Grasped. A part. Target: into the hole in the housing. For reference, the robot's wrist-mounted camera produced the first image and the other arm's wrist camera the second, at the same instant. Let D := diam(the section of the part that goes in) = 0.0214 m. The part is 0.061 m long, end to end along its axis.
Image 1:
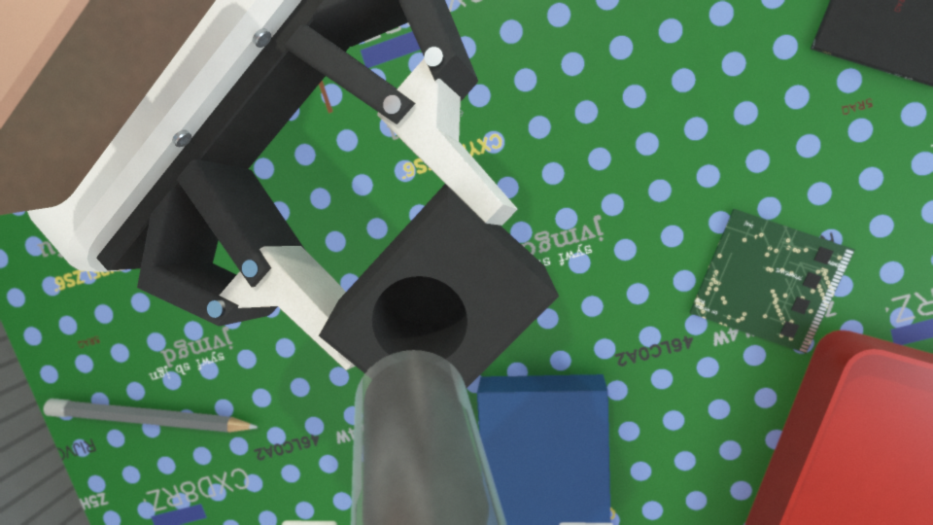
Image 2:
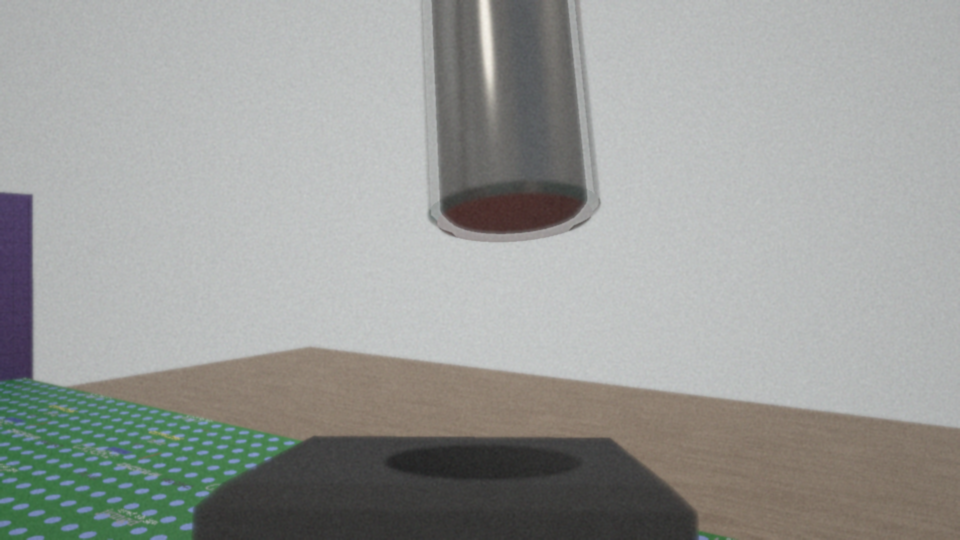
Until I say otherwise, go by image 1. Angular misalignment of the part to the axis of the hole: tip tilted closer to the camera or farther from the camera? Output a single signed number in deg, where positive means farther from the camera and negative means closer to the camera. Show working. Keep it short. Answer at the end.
If it were straight, the part would be seen about 28° from end-on
It's seen about 30° from end-on
Its tail end leans 30 - 28 = 2° farther from the camera, so its tip points closer to the camera
Answer: -2

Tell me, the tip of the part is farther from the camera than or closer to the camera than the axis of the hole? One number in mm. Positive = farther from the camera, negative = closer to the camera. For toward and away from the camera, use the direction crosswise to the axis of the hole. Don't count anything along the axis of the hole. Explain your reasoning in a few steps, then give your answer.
Image 1: tip at [411, 398], hole at [419, 321]
Image 2: tip at [514, 220], hole at [482, 459]
Let g be the gap along the axis, d the offset away from image 1's camera, and s the offset to the right in image 1
s ≈ 0.7 mm
In image 1 it looks 14.8 mm out along the axis: 0.36 g + 0.93 d - 0.01 s = 14.8
In image 2 it looks 28.5 mm out along the axis: 0.99 g + 0.09 d + 0.14 s = 28.5
Solving: g = 28.2 mm, d = 5.0 mm
Answer: 5.0

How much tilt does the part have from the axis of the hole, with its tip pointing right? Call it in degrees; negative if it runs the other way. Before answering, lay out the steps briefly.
Tip at [411, 398]
30 mm back along its center line: [424, 499]
If it were straight, that would be at [396, 493]
The difference has a component of 28.7 px right
At about 6.73 px/mm, that's 28.7 / 6.73 = 4.3 mm
Its tail end leans asin(4.3 / 30) = 8° that way, so its tip points left
Answer: -8
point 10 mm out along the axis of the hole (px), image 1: [417, 338]
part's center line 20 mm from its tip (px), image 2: [504, 75]
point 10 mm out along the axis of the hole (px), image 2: [483, 371]
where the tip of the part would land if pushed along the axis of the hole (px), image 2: [514, 455]
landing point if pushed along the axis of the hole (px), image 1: [419, 341]

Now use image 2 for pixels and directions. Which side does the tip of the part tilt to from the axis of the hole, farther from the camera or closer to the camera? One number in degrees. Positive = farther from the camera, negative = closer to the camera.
-7

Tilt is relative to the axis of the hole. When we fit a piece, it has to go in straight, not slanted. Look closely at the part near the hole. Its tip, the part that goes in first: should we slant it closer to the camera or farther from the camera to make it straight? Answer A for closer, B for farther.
B
